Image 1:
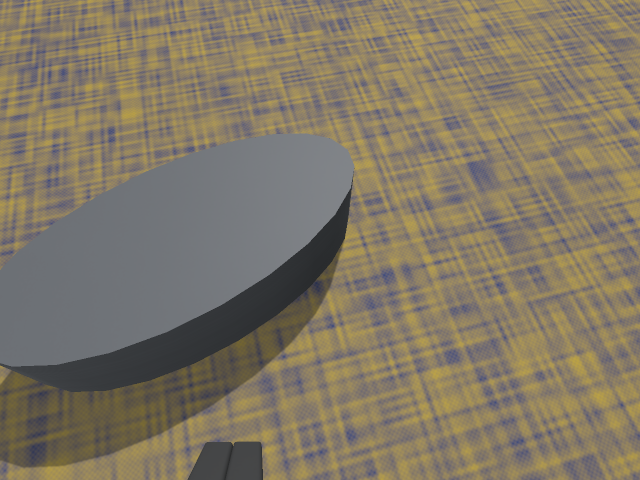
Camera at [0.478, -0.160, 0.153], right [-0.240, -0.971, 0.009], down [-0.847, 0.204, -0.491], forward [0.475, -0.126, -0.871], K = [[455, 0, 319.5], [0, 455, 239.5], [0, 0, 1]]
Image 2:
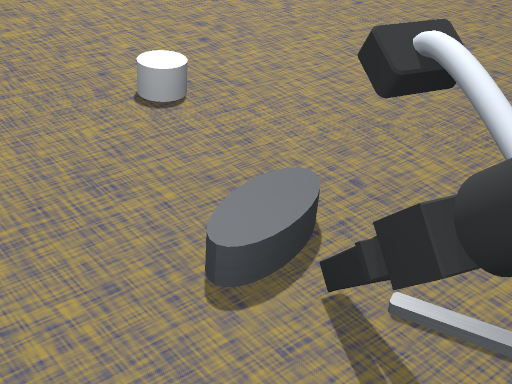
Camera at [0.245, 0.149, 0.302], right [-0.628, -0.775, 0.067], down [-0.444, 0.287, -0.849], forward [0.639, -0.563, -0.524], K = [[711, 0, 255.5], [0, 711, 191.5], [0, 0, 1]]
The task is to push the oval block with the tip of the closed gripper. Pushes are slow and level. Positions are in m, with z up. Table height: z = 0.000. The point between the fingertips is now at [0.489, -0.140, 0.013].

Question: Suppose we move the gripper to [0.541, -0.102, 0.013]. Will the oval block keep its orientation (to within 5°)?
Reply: No.

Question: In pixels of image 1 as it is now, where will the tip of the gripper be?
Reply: [90, 327]

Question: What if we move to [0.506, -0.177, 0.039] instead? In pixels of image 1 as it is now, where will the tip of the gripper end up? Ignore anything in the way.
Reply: [354, 353]

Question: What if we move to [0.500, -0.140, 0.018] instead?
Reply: [225, 427]

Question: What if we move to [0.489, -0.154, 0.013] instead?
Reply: [285, 460]

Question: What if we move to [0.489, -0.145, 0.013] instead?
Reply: [253, 467]
